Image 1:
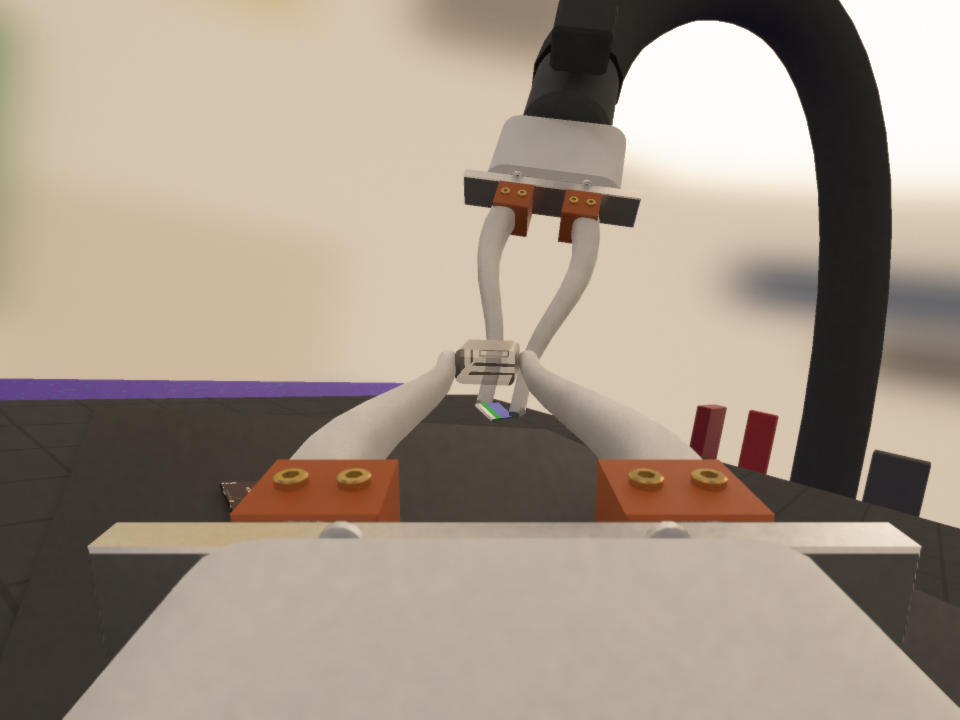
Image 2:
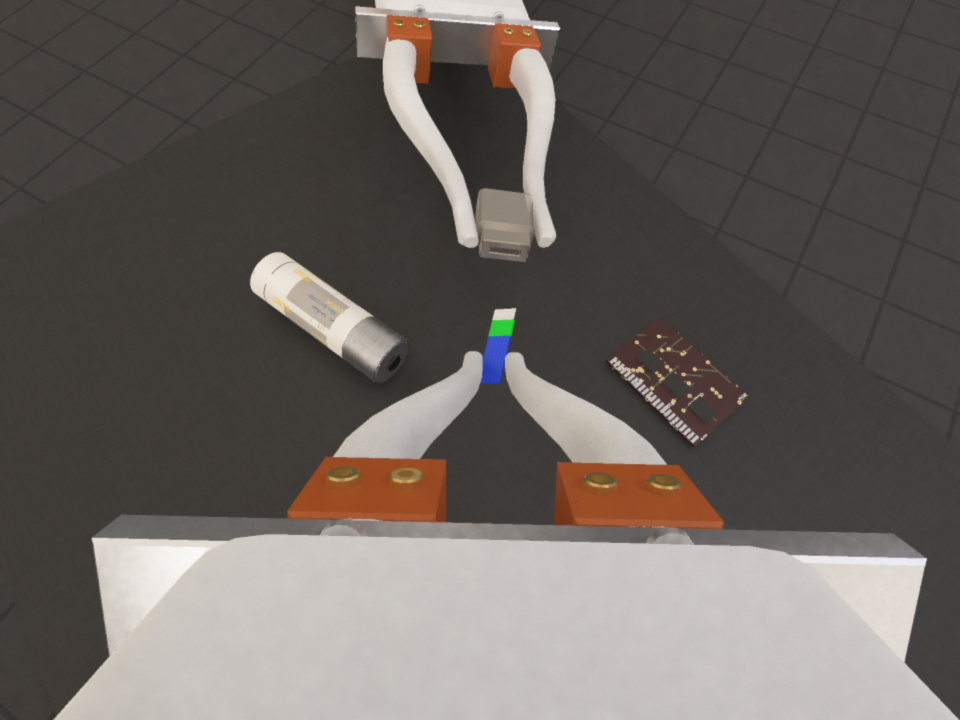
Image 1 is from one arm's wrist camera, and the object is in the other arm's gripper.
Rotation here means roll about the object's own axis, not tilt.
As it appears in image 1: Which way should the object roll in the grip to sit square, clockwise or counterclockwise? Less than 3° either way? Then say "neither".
Counterclockwise
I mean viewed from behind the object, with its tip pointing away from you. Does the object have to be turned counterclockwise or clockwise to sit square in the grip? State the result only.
Clockwise
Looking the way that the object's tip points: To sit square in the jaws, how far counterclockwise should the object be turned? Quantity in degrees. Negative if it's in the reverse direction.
-30
